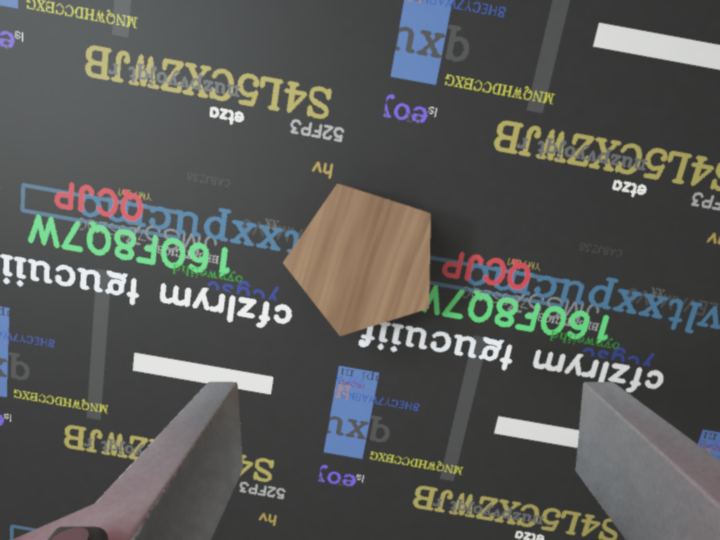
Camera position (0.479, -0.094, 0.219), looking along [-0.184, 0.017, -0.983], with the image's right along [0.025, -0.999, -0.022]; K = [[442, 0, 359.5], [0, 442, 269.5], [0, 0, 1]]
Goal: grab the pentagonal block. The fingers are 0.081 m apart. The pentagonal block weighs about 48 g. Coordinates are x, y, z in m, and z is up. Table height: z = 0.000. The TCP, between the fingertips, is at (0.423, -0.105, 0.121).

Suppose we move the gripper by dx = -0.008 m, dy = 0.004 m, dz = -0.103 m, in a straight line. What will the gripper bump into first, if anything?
Nothing
